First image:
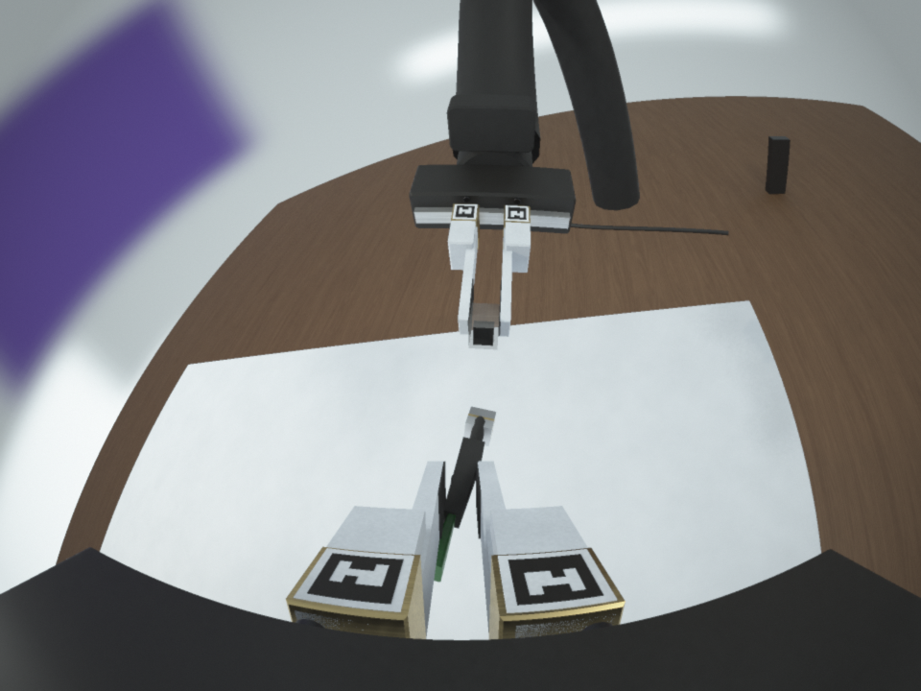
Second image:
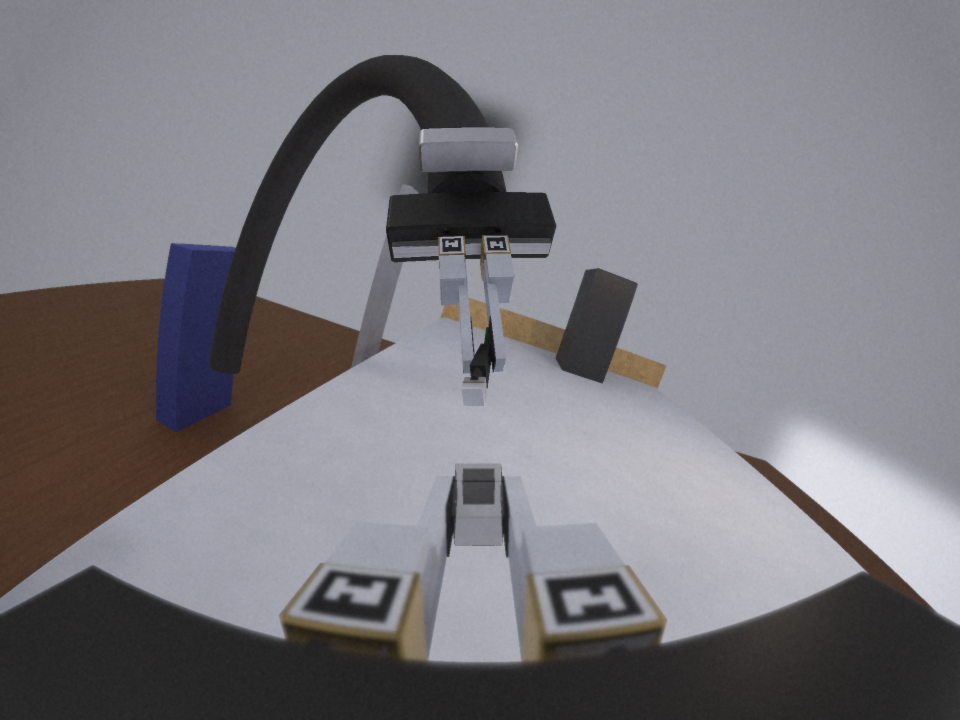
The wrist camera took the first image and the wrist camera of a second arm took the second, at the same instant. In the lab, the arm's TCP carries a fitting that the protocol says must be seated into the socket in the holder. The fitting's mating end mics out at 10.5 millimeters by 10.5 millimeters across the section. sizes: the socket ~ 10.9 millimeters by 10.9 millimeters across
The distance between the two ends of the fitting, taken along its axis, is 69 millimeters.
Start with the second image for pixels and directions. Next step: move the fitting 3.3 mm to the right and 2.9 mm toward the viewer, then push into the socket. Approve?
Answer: Not yet. Tilt the fitting's back end 8° to the left, pivoting on its tip. Turn it 5° anticlockwise, as seen from its back end. Then make that move, and slide it straight in.
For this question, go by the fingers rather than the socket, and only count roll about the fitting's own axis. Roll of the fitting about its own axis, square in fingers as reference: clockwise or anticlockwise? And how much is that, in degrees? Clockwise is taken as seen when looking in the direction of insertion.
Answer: Clockwise, 5°
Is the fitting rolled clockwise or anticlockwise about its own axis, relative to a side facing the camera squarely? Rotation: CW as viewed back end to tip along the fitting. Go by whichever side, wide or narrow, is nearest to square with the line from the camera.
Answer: Clockwise
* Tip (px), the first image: (482, 417)
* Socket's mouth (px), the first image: (483, 336)
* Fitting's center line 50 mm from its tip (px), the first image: (450, 520)
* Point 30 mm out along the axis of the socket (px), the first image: (479, 371)
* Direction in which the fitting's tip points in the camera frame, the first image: [0.24, -0.53, 0.81]
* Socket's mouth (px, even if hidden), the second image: (478, 479)
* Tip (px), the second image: (472, 397)
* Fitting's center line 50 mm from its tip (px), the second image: (486, 350)
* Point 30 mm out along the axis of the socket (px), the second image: (479, 428)
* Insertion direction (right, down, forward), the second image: [0.00, 0.46, -0.89]
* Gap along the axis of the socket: 57.8 mm
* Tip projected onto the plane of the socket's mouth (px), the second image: (469, 484)
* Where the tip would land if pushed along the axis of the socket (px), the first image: (489, 341)
